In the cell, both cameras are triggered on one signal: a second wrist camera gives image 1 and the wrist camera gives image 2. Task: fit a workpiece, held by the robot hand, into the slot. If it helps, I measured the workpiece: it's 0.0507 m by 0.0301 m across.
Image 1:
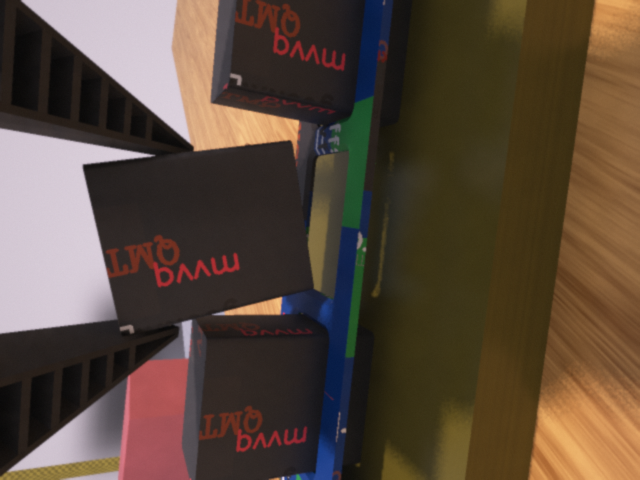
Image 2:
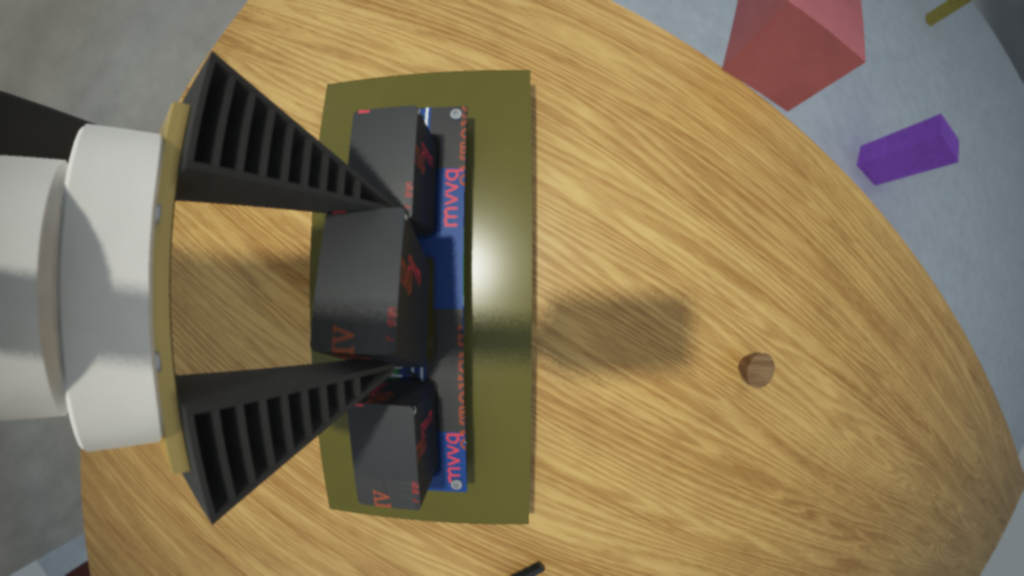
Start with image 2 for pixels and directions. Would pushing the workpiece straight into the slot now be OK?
Not yet. Tilt the workpiece's tail end 14° toward the bottom of the picture and 6° away from the viewer, pivoting on its leading end. Move the workpiece 1.9 mm toward the top of the picture. Then guide it straight in.
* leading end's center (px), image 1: [289, 214]
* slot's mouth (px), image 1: [319, 222]
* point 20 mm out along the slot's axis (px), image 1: [268, 218]
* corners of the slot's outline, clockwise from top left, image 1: [309, 155], [347, 148], [331, 301], [296, 283]
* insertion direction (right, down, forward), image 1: [0.90, 0.06, 0.43]
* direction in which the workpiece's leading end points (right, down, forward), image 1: [0.92, -0.19, 0.35]
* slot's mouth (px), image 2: [402, 308]
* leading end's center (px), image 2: [397, 313]
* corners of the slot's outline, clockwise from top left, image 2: [373, 257], [432, 256], [433, 360], [374, 358]
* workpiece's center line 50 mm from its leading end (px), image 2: [365, 285]
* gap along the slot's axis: 11.8 mm
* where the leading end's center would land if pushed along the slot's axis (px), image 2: [403, 312]
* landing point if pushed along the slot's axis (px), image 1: [319, 217]
